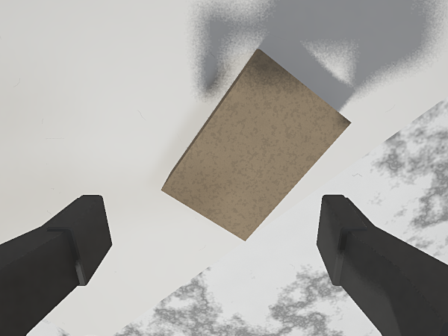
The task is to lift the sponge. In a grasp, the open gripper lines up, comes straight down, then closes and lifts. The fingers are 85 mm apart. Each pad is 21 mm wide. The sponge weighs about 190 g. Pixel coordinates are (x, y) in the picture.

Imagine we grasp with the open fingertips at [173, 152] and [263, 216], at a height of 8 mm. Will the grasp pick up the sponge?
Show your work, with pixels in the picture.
Way in: clear.
The fingers overlap it by 22 mm from their tips.
Width at the pads: 71 mm
Once gripped, the pads press on it head-on.
Weight: about 190 g
Center of mass: [250, 150], 38 mm horizontally from the middle of where it's gripped
The pads can hold that.
Answer: Yes.
